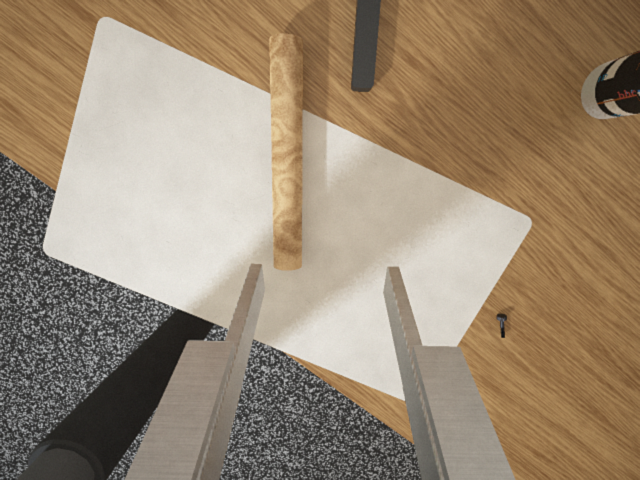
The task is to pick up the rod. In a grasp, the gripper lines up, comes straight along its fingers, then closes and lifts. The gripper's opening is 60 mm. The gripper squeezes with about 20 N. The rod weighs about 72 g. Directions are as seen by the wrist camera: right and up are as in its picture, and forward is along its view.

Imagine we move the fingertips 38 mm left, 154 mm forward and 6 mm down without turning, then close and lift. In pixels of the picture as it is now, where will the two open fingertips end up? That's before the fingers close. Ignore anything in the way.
(252, 265) and (313, 266)

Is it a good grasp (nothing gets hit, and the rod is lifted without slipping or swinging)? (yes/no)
yes

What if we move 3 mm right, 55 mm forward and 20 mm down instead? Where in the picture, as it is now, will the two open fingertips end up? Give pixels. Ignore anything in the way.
(282, 298) and (372, 299)

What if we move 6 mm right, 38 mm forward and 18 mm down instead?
(284, 298) and (382, 300)

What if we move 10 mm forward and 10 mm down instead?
(267, 294) and (380, 296)

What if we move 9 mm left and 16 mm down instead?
(246, 309) and (367, 312)

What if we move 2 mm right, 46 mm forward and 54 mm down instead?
(279, 352) and (373, 354)

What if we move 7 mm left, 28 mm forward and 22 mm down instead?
(260, 308) and (363, 310)

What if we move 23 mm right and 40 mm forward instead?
(312, 269) and (408, 271)

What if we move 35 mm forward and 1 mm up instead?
(274, 269) and (373, 270)
